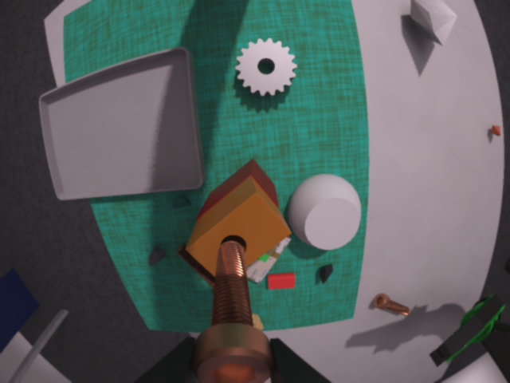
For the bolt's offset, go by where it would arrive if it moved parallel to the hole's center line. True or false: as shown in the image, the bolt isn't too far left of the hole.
False
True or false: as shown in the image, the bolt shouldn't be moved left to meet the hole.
True
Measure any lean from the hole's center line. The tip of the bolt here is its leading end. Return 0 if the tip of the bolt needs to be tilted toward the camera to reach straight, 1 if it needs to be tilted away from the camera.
0
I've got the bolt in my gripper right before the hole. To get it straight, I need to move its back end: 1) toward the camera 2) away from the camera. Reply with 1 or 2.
2
